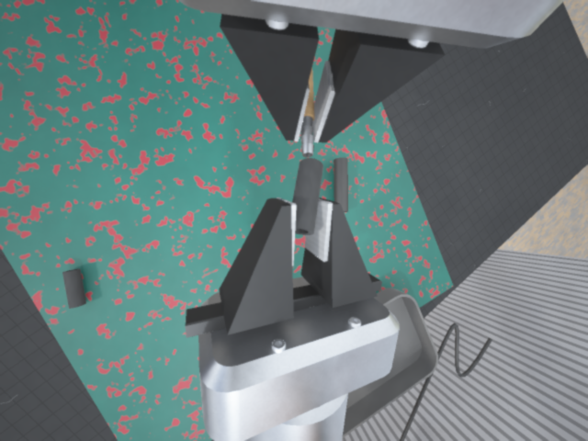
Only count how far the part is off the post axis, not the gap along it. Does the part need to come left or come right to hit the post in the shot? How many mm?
Left, 1.4 mm

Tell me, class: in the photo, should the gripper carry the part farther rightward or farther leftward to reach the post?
It should carry it farther leftward.

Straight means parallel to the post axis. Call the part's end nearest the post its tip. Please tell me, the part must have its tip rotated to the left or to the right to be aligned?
To the left.

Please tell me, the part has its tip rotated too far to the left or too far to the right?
Too far to the right.

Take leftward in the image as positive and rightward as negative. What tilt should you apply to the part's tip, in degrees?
10°

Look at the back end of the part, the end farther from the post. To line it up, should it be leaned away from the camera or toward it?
Away

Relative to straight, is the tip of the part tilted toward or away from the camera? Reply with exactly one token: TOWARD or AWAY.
AWAY

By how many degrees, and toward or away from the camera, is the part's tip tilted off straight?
10 degrees, away from the camera.
